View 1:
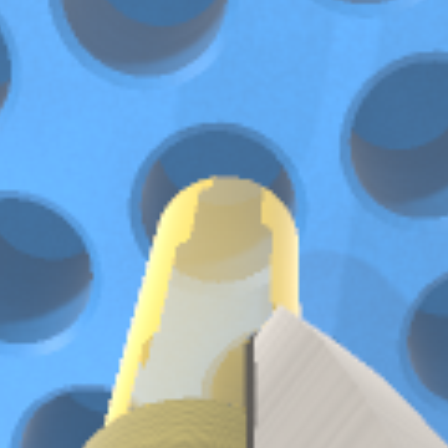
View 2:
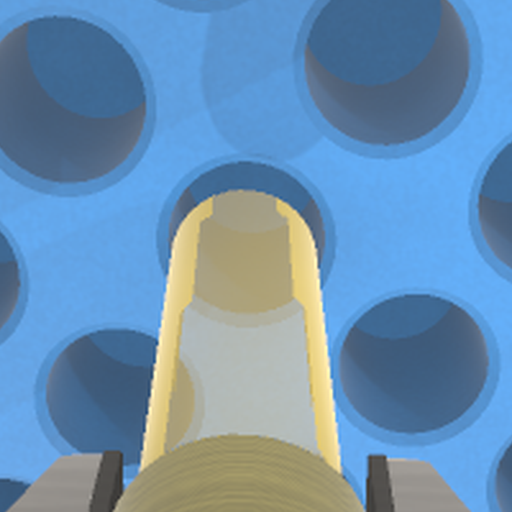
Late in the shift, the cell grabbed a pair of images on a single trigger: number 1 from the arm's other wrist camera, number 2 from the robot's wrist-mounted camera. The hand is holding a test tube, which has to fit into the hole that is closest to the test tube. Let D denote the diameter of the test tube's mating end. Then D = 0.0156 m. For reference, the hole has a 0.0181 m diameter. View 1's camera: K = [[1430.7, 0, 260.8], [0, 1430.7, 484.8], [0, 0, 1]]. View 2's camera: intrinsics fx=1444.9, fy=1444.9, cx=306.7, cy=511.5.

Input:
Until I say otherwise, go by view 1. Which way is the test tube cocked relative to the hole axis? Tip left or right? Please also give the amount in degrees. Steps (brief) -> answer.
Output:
Tip at (227,244)
50 mm back along its center line: (202,442)
If it were straight, that would be at (220,441)
The difference has a component of 17.9 px left
At about 12.7 px/mm, that's 17.9 / 12.7 = 1.4 mm
Its rear end leans asin(1.4 / 50) = 2° that way, so its tip points right
Final answer: 2° right

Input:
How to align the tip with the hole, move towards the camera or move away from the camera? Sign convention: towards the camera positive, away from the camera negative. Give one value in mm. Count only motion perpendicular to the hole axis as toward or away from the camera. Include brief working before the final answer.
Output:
View 1: tip at (227,244), hole at (218,211)
View 2: tip at (244,258), hole at (246,242)
Let g be the gap along the axis, d the offset away from view 1's camera, and s the offset to the right in view 1
s ≈ 1.2 mm
In view 1 it looks 3.4 mm out along the axis: 0.29 g + 0.96 d - 0.01 s = 3.4
In view 2 it looks 1.6 mm out along the axis: 0.3 g - 0.56 d - 0.77 s = 1.6
Solving: g = 9.6 mm, d = 0.6 mm
Final answer: 0.6

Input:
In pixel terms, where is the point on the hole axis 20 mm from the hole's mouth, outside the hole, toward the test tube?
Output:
(215,268)

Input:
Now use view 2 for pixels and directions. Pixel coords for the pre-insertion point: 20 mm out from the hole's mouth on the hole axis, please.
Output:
(242,302)

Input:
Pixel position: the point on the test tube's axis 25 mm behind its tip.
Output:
(242,347)

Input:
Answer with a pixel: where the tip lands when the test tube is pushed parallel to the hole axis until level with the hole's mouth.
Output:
(246,231)

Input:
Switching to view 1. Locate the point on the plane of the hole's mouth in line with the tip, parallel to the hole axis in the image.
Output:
(228,218)

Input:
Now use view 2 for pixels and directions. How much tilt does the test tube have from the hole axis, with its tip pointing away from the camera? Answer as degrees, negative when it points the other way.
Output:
-1

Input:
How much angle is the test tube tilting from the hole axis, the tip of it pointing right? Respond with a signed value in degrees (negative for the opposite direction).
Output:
-1
